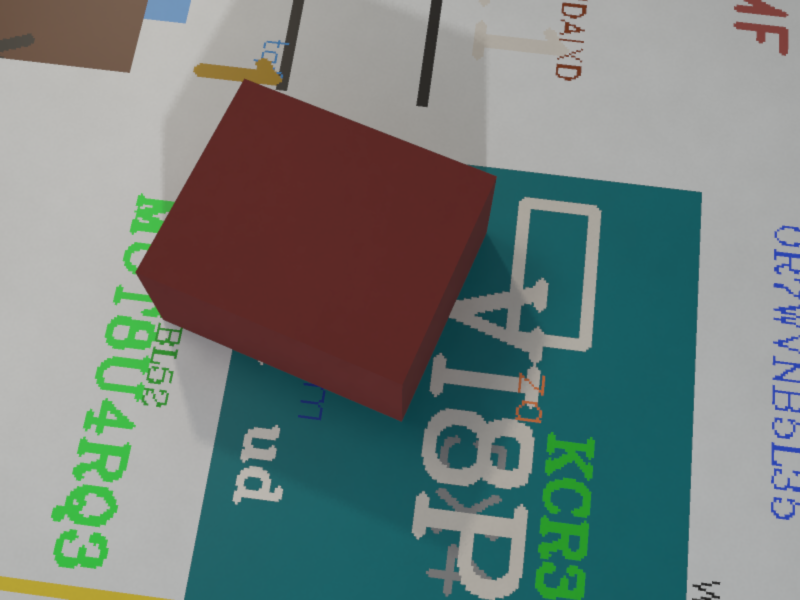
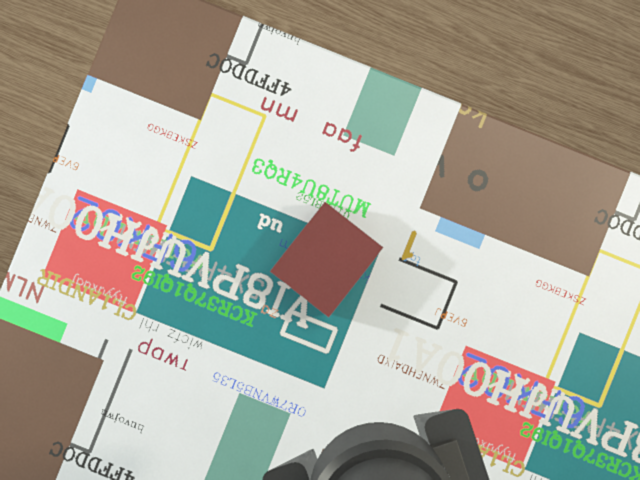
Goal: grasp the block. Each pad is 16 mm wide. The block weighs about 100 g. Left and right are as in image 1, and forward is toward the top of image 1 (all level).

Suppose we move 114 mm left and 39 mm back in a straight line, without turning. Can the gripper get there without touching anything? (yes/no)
yes
